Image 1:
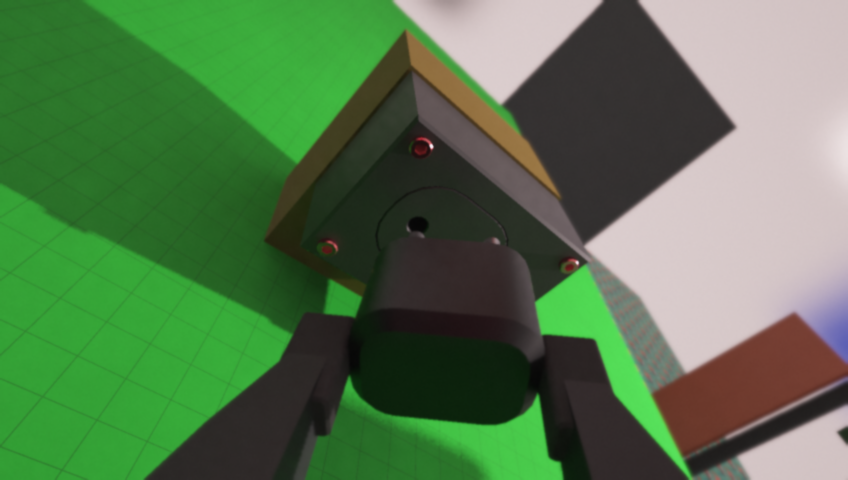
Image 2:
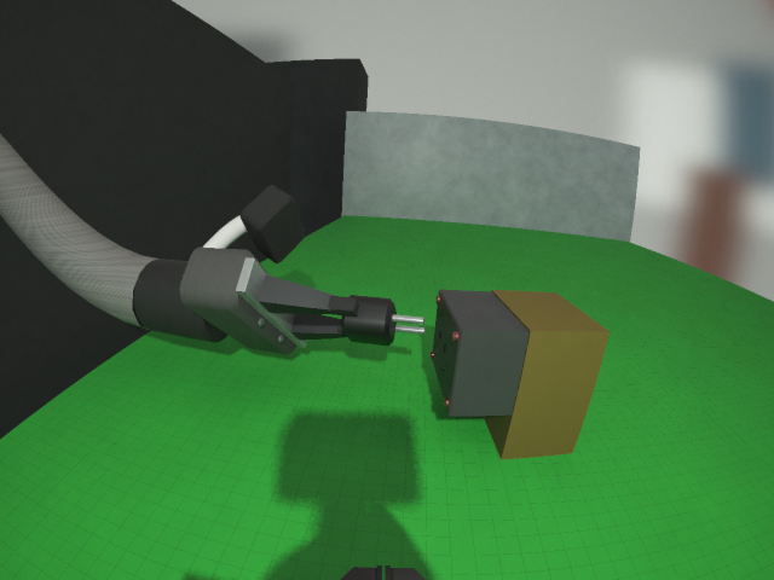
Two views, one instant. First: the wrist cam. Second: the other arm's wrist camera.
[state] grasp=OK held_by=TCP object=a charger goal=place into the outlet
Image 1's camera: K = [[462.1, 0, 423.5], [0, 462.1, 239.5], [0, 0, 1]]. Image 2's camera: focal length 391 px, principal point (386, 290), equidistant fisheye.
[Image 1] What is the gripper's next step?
Swing the charger's tail end 8° to the right and 9° away from the viewer, pivoting on its tip. Twist it 40° clockwise, as seen from its tail end. Move the charger 2.9 mm to the left and 8.2 mm away from the viewer. Then slide it straight in.
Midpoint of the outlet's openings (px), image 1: (443, 243)
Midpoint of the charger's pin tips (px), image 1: (453, 240)
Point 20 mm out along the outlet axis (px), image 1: (451, 291)
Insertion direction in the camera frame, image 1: [-0.07, -0.59, 0.81]
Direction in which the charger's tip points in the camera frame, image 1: [0.09, -0.48, 0.87]
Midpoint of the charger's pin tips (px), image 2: (424, 326)
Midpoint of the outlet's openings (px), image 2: (442, 341)
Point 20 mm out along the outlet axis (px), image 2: (408, 340)
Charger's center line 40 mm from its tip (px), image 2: (359, 319)
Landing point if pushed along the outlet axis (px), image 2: (442, 327)
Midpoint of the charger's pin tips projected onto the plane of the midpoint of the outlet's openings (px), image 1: (449, 217)
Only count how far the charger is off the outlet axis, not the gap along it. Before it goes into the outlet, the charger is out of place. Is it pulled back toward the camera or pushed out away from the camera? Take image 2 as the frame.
Pushed out
